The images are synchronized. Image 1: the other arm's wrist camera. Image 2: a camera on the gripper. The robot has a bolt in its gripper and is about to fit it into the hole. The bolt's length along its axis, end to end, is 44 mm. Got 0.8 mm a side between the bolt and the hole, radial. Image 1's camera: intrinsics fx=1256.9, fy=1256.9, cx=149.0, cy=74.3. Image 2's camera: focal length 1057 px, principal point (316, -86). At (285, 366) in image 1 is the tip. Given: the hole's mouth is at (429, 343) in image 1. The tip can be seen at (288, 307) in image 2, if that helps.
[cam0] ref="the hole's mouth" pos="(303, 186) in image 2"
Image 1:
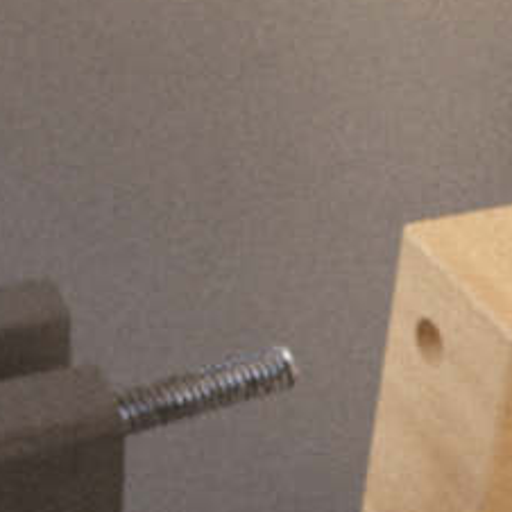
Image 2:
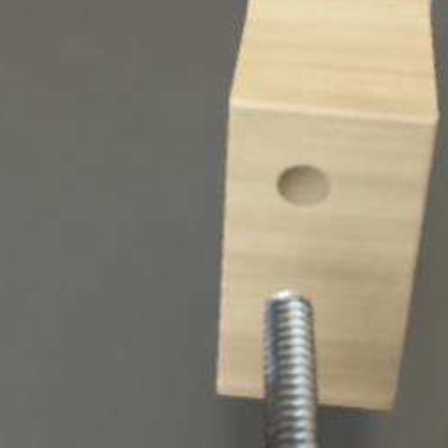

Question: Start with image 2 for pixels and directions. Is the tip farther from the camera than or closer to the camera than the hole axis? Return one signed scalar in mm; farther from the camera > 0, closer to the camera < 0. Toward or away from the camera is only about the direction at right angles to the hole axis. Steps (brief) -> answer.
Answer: Image 2: tip at (288, 307), hole at (303, 186)
Image 1: tip at (285, 366), hole at (429, 343)
Let g be the gap along the axis, d the offset away from image 2's camera, and s the offset to the right in image 2
s ≈ -0.5 mm
In image 2 it looks 14.3 mm out along the axis: 0.66 g + 0.75 d = 14.3
In image 1 it looks -1.1 mm across the axis (down is positive): 0.73 d + 0.68 s = -1.1
Solving: g = 22.8 mm, d = -1.0 mm
Final answer: -1.0

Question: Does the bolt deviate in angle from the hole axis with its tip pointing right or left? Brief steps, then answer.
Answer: Tip at (288, 307)
10 mm back along its center line: (290, 376)
If it were straight, that would be at (281, 376)
The difference has a component of 8.5 px right
At about 8.91 px/mm, that's 8.5 / 8.91 = 1.0 mm
Its rear end leans asin(1.0 / 10) = 6° that way, so its tip points left
Final answer: left
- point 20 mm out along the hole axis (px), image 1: (305, 370)
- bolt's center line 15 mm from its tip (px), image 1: (190, 394)
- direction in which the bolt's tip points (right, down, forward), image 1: [0.90, -0.15, 0.41]
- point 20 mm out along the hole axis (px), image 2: (293, 295)
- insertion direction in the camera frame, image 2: [0.05, -0.45, 0.89]
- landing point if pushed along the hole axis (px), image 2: (300, 179)
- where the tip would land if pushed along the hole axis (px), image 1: (428, 335)
